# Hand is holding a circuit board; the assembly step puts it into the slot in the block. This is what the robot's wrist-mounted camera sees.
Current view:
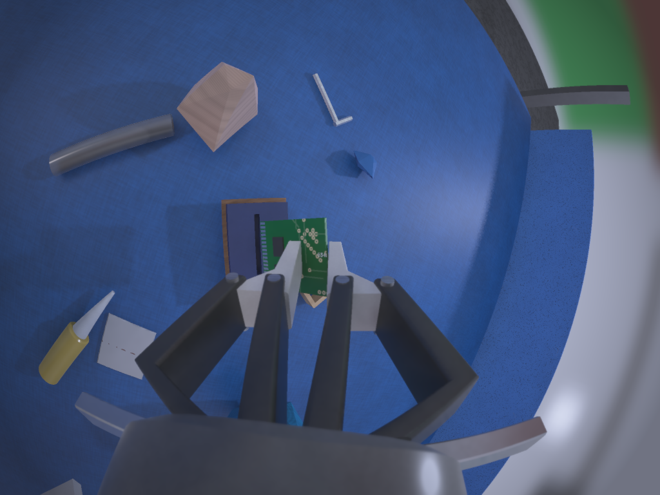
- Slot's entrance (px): (257, 244)
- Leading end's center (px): (263, 254)
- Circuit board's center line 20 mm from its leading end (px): (290, 255)
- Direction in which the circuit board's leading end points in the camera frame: [-0.82, -0.03, 0.57]
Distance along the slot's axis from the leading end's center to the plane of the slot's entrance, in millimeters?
Unclear when looking along the axis: about 8 to 25 mm. A look from the side would settle it.
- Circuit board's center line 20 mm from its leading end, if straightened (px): (271, 261)
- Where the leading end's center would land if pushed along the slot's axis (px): (258, 248)
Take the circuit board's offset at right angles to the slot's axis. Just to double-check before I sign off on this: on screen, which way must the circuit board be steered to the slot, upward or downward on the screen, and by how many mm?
Upward, 2 mm
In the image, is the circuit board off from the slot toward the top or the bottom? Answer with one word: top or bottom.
bottom
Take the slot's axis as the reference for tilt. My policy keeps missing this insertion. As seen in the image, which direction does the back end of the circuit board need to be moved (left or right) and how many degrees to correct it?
Left, 31 degrees
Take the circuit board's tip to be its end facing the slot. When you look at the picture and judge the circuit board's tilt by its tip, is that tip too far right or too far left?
The tip is too far left.
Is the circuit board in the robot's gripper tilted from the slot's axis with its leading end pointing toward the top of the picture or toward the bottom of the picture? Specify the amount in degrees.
4° down
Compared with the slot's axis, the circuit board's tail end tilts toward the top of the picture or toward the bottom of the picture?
Up
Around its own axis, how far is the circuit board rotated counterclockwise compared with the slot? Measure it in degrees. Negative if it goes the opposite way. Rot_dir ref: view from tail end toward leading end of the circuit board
0
